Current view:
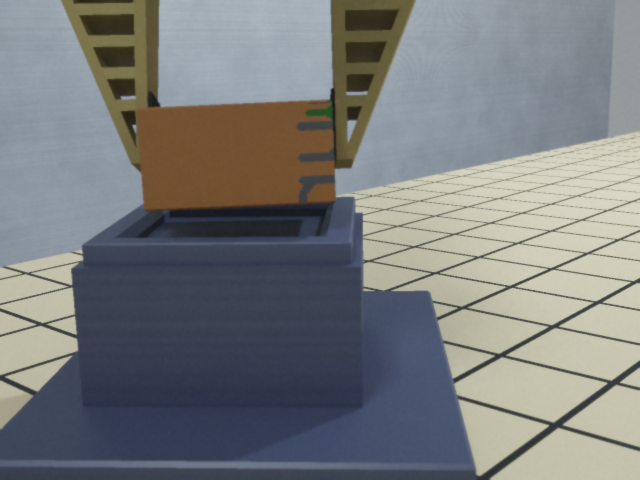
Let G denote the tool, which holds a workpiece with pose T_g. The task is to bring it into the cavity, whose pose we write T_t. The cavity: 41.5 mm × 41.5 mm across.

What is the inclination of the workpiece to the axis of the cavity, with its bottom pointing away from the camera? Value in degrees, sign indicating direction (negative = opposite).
-4
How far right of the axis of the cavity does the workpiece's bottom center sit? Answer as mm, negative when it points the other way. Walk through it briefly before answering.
Bottom at [246, 197], cavity at [235, 217]
Gap along the axis ≈ 4.6 mm
Pushed straight in, it lands at [247, 217]
Its miss has a component of 11.9 px right
Scale that way ≈ 4.22 px/mm
Offset = 11.9 / 4.22 = 2.8 mm
Answer: 2.8
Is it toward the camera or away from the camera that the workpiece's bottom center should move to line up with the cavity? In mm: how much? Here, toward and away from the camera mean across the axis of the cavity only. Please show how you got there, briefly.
Bottom at [246, 197], cavity at [235, 217]
Gap along the axis ≈ 4.6 mm
Pushed straight in, it lands at [247, 217]
Its miss has a component of 0.4 px toward the camera
Scale that way ≈ 0.78 px/mm
Offset = 0.4 / 0.78 = 0.5 mm
Answer: Away, 0.5 mm
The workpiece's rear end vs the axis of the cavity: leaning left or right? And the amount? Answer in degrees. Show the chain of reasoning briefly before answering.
Bottom at [246, 197]
20 mm back along its center line: [241, 112]
If it were straight, that would be at [243, 112]
The difference has a component of 1.5 px left
At about 4.32 px/mm, that's 1.5 / 4.32 = 0.3 mm
Its rear end leans asin(0.3 / 20) = 1° that way, so its bottom points right
Answer: Left, 1 deg
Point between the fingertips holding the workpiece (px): [244, 166]
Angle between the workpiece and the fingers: 15 deg
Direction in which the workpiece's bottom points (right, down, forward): [0.04, 0.99, 0.16]
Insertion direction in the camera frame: [0.02, 0.98, 0.22]
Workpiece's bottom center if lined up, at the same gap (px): [234, 197]
